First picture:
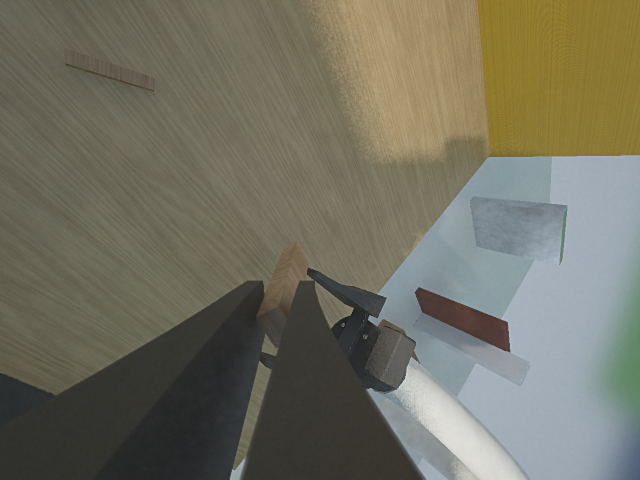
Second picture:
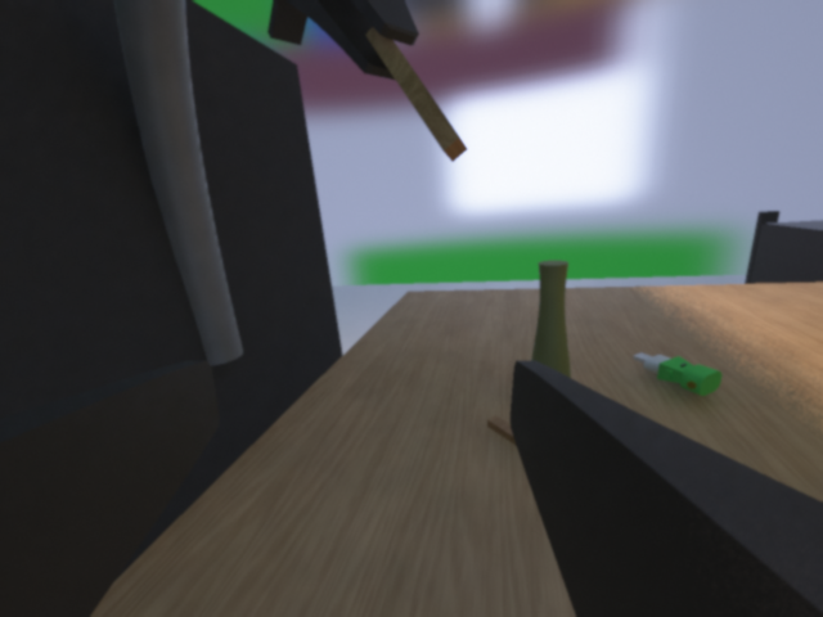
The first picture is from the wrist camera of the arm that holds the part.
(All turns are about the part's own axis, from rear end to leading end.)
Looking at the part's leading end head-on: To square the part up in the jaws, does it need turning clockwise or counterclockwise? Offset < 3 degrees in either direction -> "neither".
counterclockwise

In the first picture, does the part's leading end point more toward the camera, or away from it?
away

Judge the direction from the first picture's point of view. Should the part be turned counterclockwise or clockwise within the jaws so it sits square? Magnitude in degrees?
clockwise, 28.1 degrees
